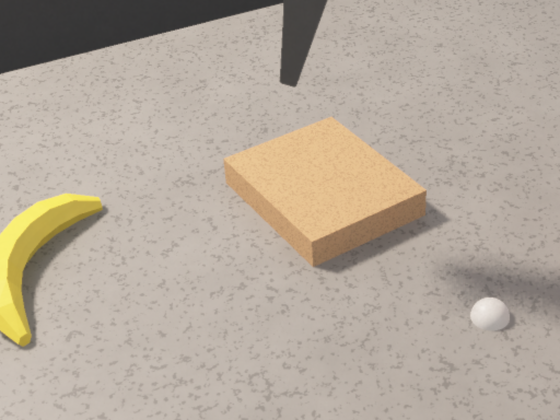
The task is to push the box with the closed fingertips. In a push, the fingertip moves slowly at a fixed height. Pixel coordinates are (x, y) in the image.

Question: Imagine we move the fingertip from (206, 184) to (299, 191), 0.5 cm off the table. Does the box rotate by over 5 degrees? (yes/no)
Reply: yes
